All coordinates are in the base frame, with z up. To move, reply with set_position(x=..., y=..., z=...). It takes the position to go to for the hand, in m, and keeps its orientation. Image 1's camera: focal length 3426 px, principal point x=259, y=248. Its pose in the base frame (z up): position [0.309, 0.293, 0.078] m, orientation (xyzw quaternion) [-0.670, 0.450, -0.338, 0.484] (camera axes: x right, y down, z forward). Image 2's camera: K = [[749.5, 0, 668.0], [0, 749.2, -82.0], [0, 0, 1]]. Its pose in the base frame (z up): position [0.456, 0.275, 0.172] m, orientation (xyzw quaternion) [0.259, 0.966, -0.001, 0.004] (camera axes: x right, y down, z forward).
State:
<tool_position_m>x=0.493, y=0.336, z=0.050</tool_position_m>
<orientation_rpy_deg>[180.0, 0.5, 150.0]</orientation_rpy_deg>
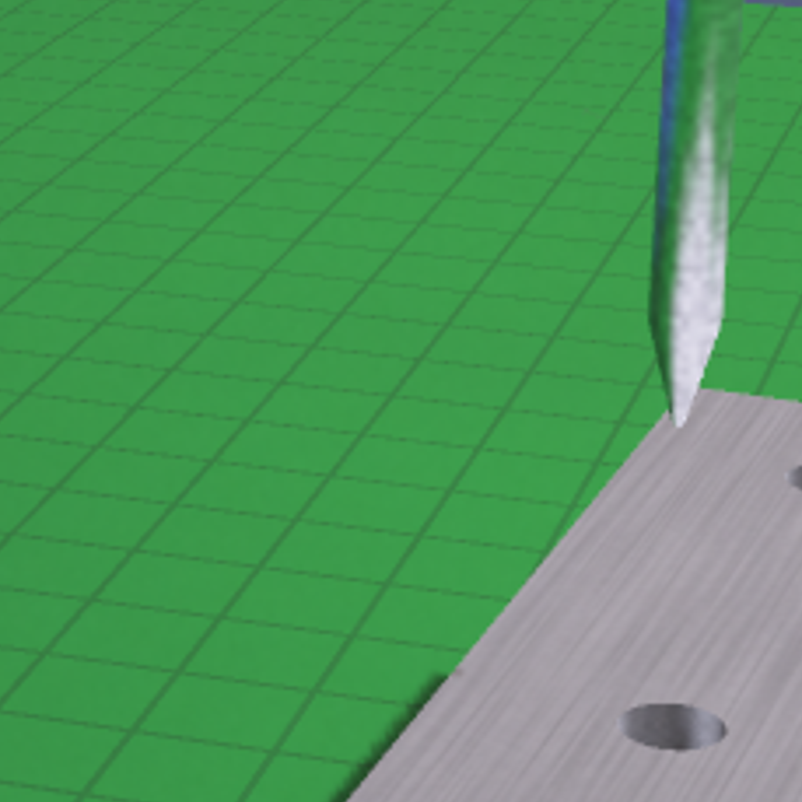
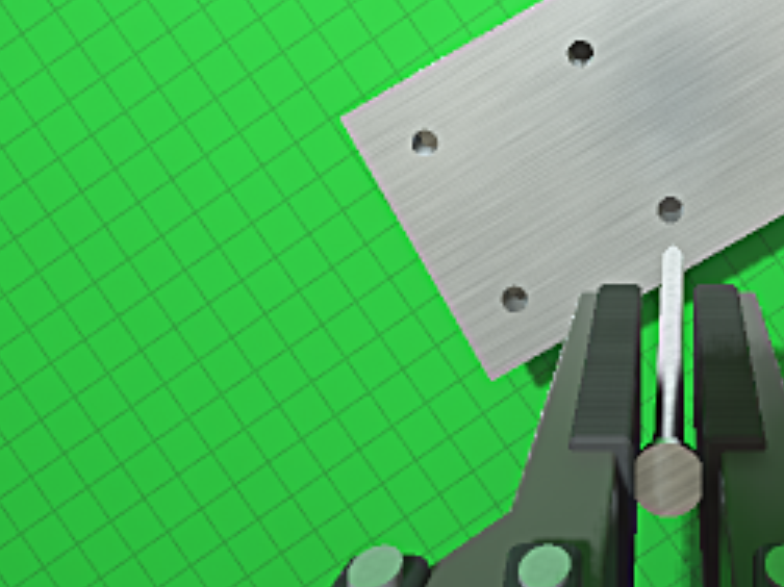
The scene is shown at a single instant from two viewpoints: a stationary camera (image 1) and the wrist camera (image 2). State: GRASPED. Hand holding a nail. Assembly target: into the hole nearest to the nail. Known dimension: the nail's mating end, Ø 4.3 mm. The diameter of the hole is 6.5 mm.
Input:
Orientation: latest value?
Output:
[180.0, 0.5, 150.0]
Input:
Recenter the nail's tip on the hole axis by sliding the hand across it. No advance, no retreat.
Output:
set_position(x=0.493, y=0.335, z=0.050)
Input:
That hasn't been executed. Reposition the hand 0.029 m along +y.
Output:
set_position(x=0.493, y=0.365, z=0.050)
